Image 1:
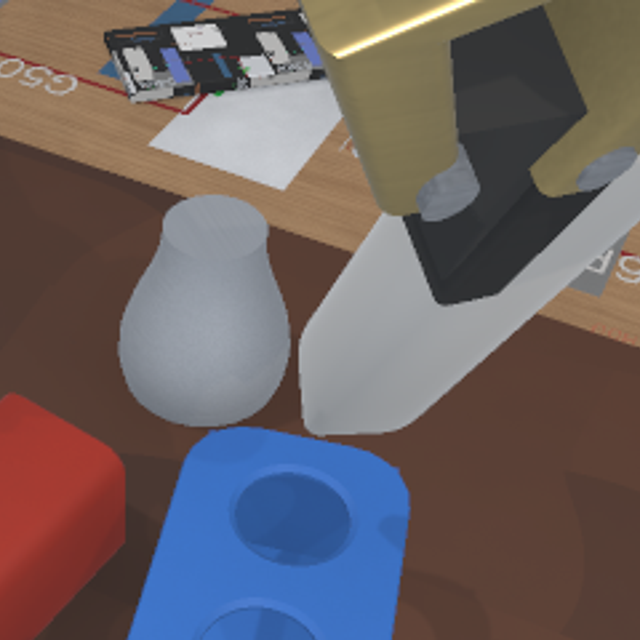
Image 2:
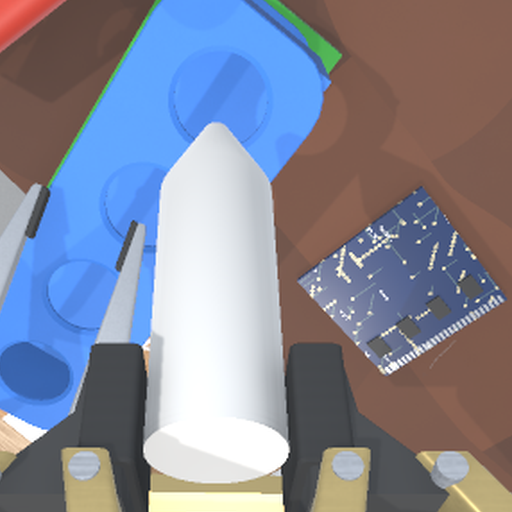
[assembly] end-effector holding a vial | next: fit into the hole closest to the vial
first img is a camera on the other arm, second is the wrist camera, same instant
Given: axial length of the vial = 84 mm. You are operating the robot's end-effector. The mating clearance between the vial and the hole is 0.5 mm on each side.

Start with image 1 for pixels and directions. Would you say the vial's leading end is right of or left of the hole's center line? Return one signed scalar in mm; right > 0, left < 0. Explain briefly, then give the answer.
Tip at (318, 420), hole at (293, 513)
Gap along the axis ≈ 28.7 mm
Pushed straight in, it lands at (293, 514)
Its miss has a component of 0.7 px right
Scale that way ≈ 4.57 px/mm
Offset = 0.7 / 4.57 = 0.2 mm
Answer: 0.2
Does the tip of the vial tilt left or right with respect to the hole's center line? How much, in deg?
Left, 15°
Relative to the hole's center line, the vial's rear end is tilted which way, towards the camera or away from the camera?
Towards
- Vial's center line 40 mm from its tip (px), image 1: (419, 305)
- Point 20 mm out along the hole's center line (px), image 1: (309, 450)
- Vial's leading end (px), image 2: (216, 133)
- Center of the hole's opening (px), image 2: (220, 102)
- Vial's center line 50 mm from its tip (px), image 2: (216, 295)
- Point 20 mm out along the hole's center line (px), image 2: (217, 122)
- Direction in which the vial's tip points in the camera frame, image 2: [0.00, -0.83, 0.56]
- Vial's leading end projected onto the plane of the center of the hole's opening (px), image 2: (220, 103)
